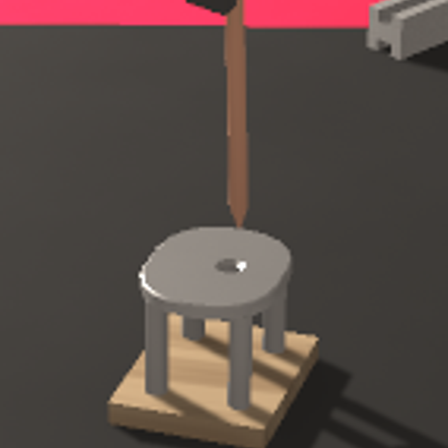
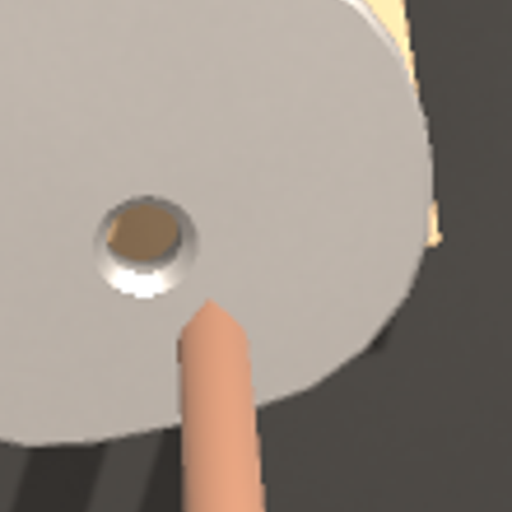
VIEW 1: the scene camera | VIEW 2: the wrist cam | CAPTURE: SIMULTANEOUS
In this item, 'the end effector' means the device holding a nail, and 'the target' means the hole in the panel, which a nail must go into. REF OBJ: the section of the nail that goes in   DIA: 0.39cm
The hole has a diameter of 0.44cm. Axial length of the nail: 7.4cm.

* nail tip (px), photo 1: (239, 228)
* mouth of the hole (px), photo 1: (229, 265)
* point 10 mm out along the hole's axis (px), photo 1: (230, 224)
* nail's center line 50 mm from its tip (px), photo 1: (235, 18)
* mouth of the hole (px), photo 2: (145, 246)
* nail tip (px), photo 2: (210, 304)
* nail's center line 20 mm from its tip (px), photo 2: (220, 457)
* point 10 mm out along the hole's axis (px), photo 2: (161, 312)
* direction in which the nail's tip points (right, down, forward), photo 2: [0.01, -0.44, 0.90]
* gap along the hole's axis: 7.8 mm
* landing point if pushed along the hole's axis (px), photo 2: (196, 252)
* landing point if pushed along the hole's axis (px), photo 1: (238, 260)

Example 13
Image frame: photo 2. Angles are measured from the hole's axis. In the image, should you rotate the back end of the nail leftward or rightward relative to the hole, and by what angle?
Rightward, 4°

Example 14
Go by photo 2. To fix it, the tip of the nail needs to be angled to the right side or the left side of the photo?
It needs to be angled to the left side.

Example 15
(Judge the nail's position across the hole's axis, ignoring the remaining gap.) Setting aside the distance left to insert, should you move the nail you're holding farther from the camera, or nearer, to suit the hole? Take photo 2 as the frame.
Nearer

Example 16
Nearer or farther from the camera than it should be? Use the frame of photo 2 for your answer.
farther

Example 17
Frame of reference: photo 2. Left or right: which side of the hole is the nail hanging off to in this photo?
right

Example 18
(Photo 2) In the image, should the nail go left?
Yes
